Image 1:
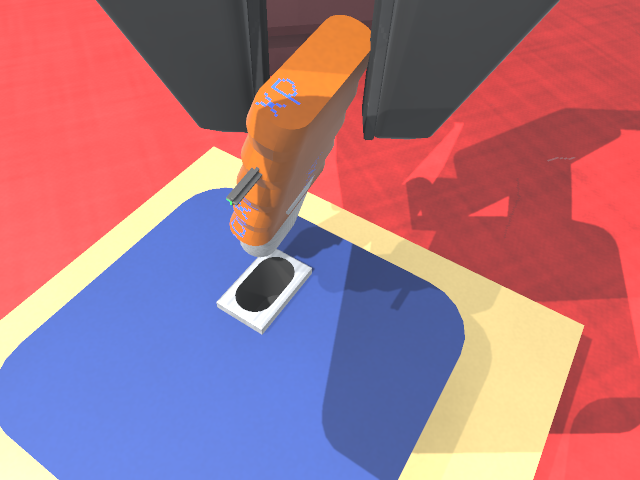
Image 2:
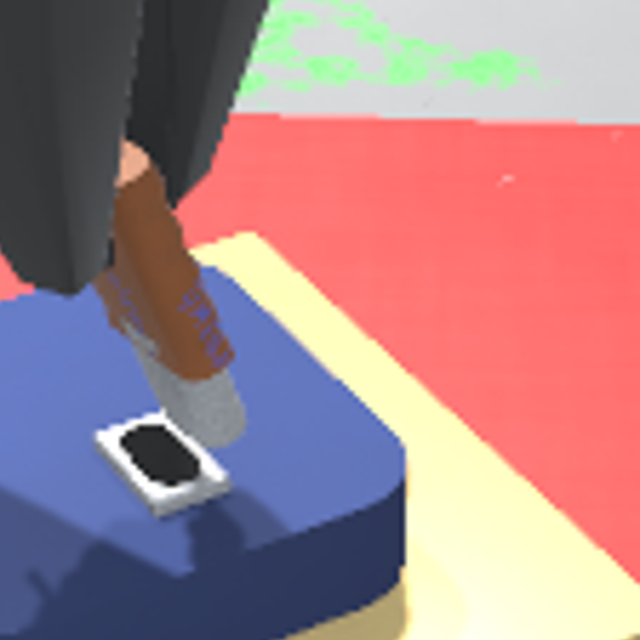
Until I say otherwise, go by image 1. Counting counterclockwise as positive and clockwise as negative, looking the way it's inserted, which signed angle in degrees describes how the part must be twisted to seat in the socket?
-4°
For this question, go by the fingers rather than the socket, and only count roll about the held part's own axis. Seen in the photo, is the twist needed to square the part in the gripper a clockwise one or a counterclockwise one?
It's a counterclockwise twist.
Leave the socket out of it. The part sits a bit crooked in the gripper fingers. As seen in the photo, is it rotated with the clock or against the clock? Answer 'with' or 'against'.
with
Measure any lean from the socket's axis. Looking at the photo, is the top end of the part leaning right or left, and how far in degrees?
Right, 10°
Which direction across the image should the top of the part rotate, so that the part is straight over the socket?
Left
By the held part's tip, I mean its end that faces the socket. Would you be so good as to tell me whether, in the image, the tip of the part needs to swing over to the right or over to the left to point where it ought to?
It needs to swing 10° over to the right.
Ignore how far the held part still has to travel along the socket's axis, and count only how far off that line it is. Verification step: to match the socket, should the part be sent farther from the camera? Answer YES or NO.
NO
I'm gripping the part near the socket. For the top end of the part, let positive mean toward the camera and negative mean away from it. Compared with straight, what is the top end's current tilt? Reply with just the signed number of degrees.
15
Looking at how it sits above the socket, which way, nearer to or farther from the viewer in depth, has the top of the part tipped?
Toward the viewer
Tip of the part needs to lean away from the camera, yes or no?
No
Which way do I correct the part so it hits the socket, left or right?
left
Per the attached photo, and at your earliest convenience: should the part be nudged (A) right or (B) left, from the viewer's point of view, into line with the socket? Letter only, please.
B
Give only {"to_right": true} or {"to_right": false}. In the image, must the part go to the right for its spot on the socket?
{"to_right": false}
